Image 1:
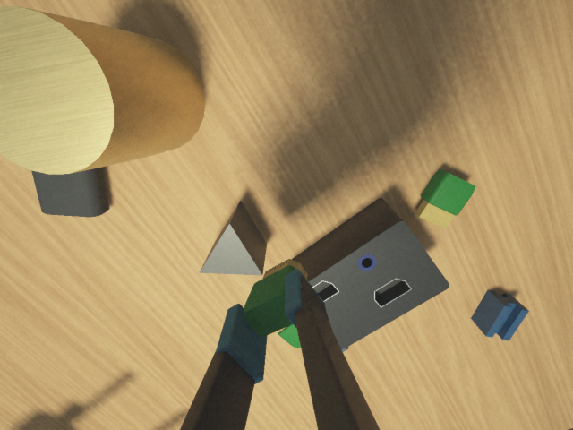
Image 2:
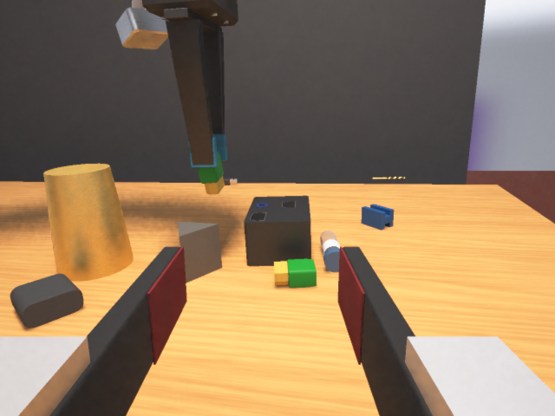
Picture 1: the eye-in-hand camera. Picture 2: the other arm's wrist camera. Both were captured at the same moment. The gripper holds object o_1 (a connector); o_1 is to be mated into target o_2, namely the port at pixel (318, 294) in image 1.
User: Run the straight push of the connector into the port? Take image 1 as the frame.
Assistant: Not yet. Tilt the connector's back end 8° right, pivoting on its tip. Twist it 4° counterclockwise, as seen from its back end. Shift the connector 19.0 mm right and 33.3 mm farther from the camera. Then push it straight in.
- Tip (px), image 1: [283, 273]
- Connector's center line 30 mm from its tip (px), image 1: [273, 311]
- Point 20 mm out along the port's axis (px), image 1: [322, 315]
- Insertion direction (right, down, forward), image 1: [0.00, -0.37, 0.93]
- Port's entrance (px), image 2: [258, 216]
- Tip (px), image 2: [215, 190]
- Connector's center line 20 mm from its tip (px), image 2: [210, 169]
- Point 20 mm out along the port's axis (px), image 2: [257, 195]
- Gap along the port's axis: 25.2 mm
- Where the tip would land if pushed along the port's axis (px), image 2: [217, 216]
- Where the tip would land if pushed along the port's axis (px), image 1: [284, 250]
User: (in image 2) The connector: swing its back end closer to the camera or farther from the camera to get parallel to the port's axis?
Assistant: Farther
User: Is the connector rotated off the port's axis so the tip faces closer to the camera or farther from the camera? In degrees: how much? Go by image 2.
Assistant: Farther, 5°
